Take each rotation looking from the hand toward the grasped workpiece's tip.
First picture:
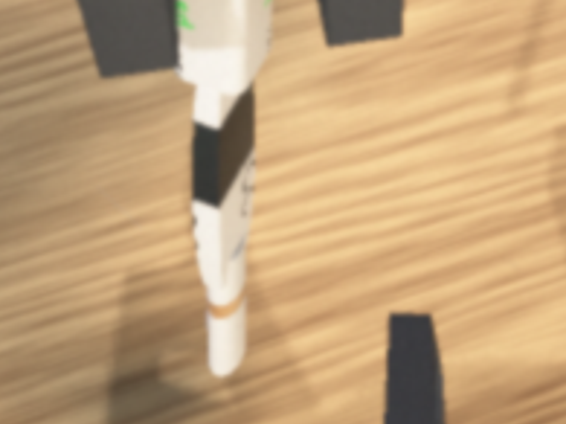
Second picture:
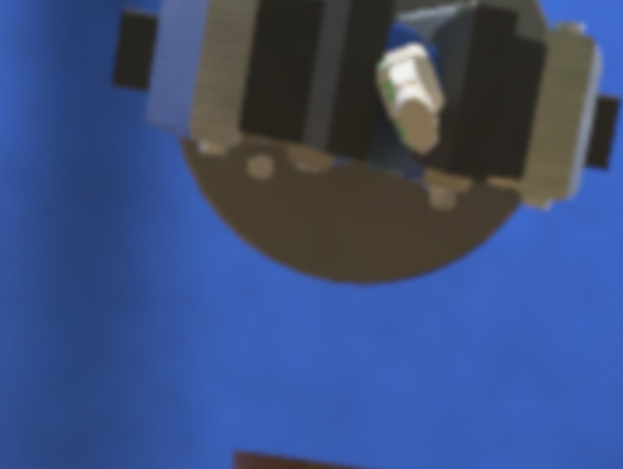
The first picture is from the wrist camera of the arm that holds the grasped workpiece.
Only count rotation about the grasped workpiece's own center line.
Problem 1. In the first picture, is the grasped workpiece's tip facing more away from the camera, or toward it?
Away
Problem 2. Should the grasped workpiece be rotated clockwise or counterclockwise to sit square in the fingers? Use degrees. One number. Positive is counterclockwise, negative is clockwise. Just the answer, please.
30
